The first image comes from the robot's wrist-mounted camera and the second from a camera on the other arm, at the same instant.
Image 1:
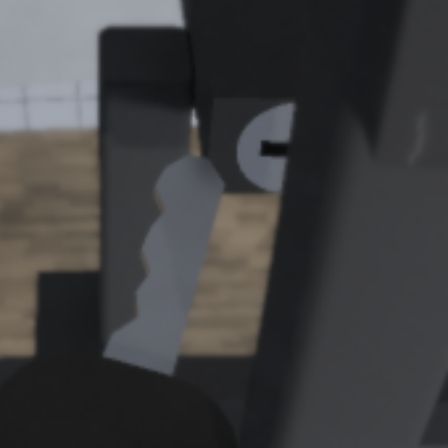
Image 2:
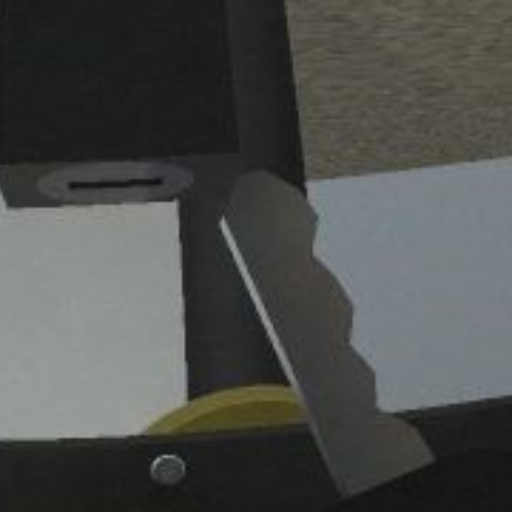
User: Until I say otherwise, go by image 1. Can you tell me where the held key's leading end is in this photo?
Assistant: (197, 161)

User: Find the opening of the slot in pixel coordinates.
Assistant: (294, 149)

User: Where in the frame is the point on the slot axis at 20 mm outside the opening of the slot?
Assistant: (320, 270)

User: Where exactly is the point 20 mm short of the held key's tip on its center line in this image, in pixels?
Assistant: (155, 302)

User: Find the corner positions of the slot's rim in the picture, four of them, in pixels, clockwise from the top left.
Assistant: (261, 140), (329, 142), (326, 158), (259, 156)

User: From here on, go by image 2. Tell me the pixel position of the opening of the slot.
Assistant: (115, 183)

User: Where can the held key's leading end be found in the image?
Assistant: (249, 178)

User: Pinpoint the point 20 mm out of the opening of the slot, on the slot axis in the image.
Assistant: (127, 415)

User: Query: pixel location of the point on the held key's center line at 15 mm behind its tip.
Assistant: (321, 331)

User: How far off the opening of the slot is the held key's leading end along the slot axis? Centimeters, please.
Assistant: 0.07 cm

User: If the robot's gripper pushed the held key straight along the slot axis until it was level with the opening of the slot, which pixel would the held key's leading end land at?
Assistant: (248, 170)

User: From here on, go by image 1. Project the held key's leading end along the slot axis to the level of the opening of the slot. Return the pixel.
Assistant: (197, 157)

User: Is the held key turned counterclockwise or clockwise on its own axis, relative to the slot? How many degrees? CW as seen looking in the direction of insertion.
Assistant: 6° clockwise

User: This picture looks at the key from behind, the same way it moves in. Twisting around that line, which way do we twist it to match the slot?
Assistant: Counterclockwise.

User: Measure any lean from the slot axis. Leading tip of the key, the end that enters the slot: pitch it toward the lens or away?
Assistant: Away

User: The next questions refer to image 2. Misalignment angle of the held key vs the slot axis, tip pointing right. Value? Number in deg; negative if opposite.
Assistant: -17
